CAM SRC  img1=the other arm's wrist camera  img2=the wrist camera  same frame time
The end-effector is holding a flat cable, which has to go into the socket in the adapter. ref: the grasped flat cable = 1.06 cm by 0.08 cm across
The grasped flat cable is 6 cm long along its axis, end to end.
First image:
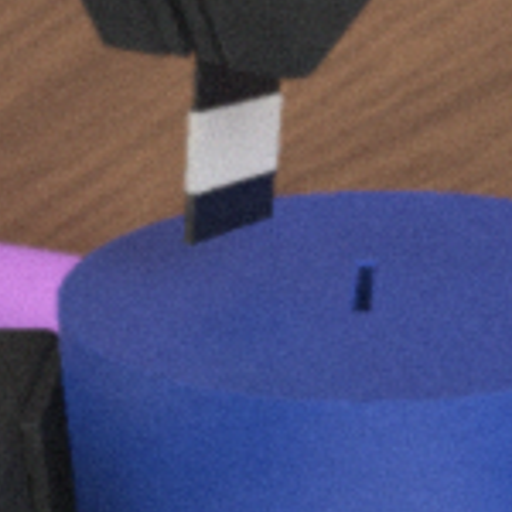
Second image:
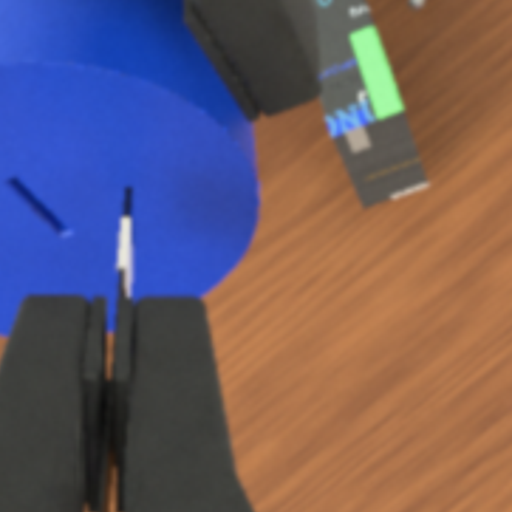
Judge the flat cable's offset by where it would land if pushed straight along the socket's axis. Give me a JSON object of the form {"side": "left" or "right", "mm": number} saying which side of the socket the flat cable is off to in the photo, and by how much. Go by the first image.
{"side": "left", "mm": 10.1}

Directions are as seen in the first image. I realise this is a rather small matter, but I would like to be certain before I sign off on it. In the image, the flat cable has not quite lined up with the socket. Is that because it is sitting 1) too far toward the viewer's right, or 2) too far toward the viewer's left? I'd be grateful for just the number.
2

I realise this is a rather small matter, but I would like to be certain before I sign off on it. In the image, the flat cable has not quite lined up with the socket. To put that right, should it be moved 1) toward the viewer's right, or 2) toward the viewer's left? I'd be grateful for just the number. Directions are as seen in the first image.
1

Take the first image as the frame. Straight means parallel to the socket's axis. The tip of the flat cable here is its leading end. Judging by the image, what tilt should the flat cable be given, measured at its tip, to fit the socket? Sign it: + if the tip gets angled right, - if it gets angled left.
7°

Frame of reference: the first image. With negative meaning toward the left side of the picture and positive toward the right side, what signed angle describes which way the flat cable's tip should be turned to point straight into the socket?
+7°

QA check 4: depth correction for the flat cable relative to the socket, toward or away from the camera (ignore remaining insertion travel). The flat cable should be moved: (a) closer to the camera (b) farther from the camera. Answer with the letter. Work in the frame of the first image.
a

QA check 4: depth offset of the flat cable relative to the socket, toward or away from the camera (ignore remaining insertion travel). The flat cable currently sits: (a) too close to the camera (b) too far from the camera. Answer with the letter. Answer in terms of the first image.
b

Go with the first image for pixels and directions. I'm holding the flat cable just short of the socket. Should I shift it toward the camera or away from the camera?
I should shift it toward the camera.
